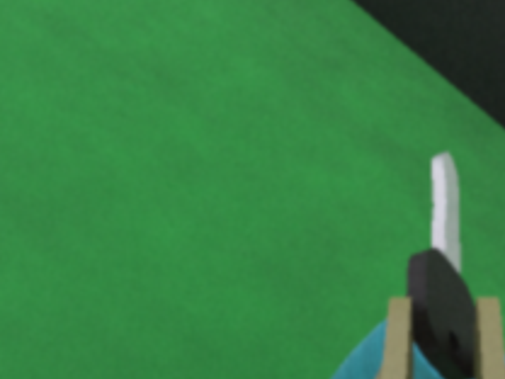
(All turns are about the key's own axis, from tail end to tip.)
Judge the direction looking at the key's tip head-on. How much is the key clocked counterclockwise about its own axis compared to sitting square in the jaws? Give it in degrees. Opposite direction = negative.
-27
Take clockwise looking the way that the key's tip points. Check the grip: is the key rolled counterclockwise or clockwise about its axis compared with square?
counterclockwise
